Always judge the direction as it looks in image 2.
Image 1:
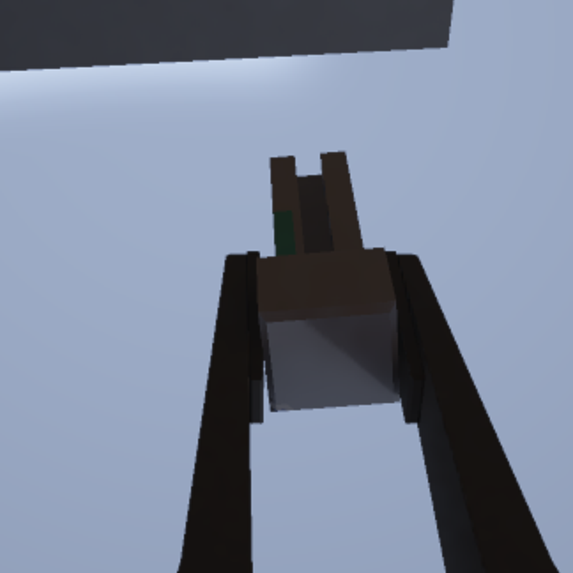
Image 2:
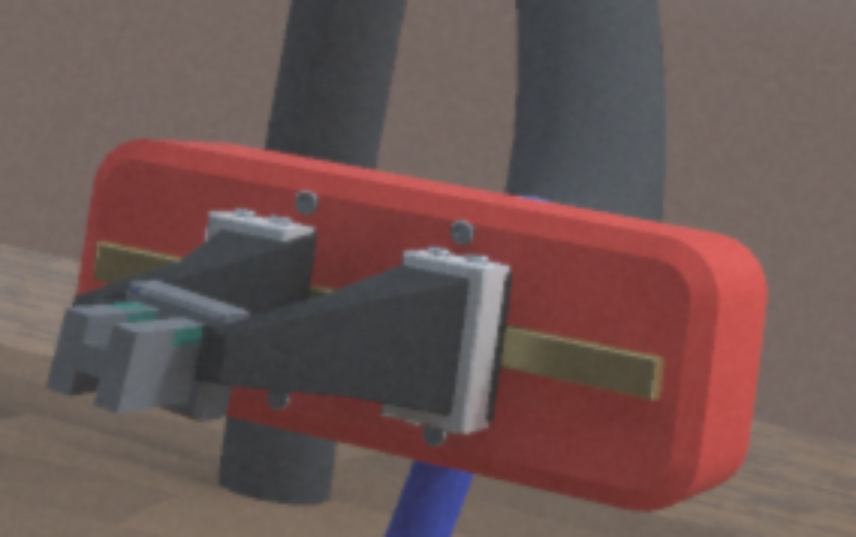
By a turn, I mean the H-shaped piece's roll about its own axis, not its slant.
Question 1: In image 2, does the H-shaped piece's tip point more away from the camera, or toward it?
Toward

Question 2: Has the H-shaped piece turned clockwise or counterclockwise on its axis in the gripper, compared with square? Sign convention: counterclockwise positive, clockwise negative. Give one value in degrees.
-6
